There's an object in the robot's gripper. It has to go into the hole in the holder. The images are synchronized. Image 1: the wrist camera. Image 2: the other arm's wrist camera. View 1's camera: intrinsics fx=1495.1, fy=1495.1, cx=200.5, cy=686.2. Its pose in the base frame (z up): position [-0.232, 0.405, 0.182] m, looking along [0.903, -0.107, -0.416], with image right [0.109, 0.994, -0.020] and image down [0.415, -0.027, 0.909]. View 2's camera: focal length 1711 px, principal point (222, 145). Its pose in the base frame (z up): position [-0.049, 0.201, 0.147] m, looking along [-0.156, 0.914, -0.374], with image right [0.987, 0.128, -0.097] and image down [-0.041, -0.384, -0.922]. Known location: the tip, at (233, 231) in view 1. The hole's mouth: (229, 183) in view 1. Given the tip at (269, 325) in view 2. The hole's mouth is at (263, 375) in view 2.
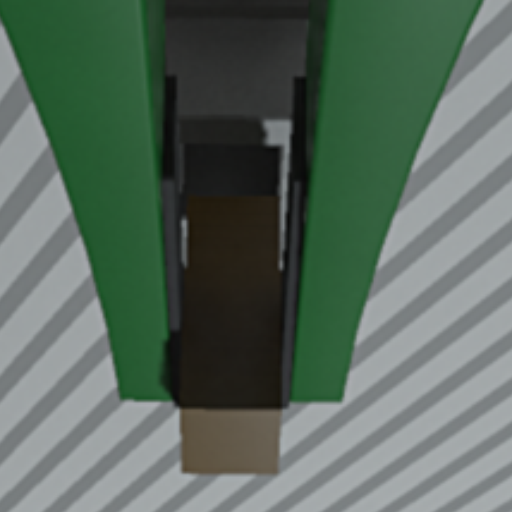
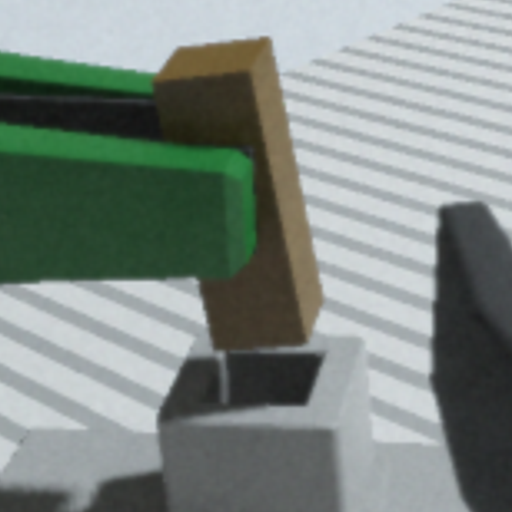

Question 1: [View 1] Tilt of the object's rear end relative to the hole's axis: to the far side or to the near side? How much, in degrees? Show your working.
If it were straight, the object would be seen about 49° from end-on
It's seen about 42° from end-on
Its rear end leans 49 - 42 = 7° to the near side, so its tip points to the far side
=> 7 degrees to the near side
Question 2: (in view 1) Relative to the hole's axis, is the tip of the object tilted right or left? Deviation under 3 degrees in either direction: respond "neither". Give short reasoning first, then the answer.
Tip at (233, 231)
30 mm back along its center line: (230, 404)
If it were straight, that would be at (230, 420)
The difference has a component of 0.4 px left
At about 8.09 px/mm, that's 0.4 / 8.09 = 0.0 mm
Its rear end leans asin(0.0 / 30) = 0° that way
=> neither
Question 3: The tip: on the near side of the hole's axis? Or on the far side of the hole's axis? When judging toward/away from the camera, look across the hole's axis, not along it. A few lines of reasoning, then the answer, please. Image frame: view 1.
View 1: tip at (233, 231), hole at (229, 183)
View 2: tip at (269, 325), hole at (263, 375)
Let g be the gap along the axis, d the offset away from view 1's camera, and s the offset to the right in view 1
s ≈ 0.6 mm
In view 1 it looks 6.1 mm out along the axis: 0.73 g + 0.68 d = 6.1
In view 2 it looks 1.5 mm across the axis (right is positive): 0.97 d + 0.26 s = 1.5
Solving: g = 7.1 mm, d = 1.4 mm
=> Far side
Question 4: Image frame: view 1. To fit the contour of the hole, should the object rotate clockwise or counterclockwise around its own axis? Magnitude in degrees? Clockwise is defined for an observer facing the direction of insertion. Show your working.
Across its tip, its midline runs from (188, 231) to (278, 232)
Matched to the hole, that would run from (188, 231) to (278, 232)
So it's rolled about 0°
=> 0 degrees
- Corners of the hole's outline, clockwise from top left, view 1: (179, 146), (281, 147), (277, 218), (181, 217)
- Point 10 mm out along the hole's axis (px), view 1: (229, 242)
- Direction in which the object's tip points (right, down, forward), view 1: [0.02, -0.86, 0.51]
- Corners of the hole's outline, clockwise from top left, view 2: (224, 348), (323, 351), (304, 404), (200, 401)
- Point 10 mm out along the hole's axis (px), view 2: (256, 306)
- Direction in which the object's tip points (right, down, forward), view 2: [0.20, 0.92, 0.35]
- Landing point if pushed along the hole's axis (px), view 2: (274, 373)
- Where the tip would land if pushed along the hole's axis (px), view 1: (234, 190)
